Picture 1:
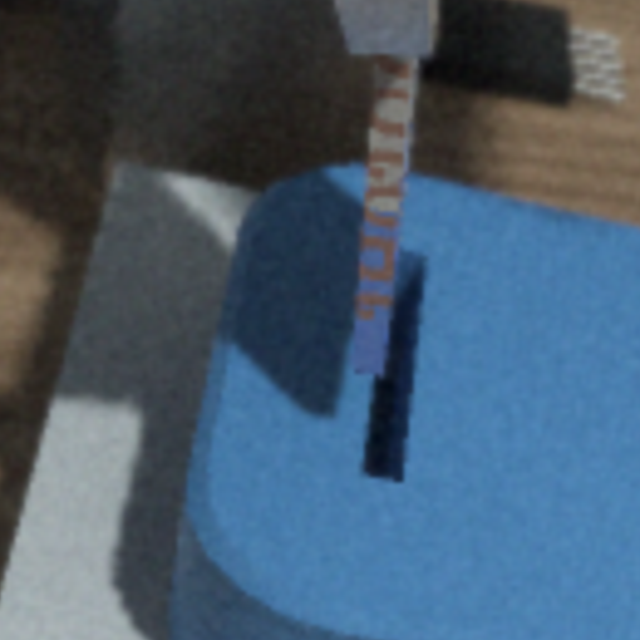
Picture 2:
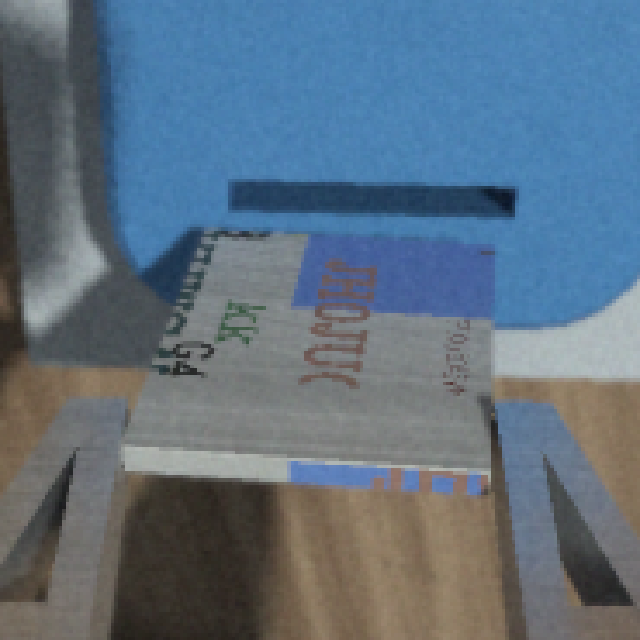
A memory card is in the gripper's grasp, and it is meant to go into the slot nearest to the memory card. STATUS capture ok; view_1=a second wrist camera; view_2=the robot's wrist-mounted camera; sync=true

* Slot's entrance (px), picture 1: (396, 358)
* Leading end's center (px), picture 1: (380, 273)
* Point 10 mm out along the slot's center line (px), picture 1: (422, 248)
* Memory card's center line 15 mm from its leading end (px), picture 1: (397, 75)
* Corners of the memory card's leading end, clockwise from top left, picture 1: (377, 180), (406, 184), (383, 378), (351, 374)
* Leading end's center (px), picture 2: (349, 247)
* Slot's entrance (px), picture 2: (372, 199)
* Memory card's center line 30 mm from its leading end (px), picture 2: (307, 454)
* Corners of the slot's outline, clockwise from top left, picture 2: (228, 180), (517, 187), (514, 218), (228, 211)
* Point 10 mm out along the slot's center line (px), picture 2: (373, 241)
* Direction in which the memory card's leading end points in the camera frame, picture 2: [0.09, -0.56, 0.83]
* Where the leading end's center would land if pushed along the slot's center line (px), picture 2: (349, 223)
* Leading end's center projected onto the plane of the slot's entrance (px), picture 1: (367, 334)
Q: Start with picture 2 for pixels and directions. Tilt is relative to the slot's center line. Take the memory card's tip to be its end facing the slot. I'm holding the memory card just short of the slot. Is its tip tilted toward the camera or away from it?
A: Toward the camera.
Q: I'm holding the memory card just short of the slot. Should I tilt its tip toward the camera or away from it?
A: Away from the camera.
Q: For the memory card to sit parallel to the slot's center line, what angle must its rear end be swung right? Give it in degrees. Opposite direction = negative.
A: 5
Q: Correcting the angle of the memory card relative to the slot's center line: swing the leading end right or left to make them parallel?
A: Left
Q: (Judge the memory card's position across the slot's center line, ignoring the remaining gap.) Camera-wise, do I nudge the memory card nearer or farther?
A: nearer
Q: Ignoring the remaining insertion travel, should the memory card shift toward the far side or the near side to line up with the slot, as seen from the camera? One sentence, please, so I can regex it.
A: It should shift toward the near side.
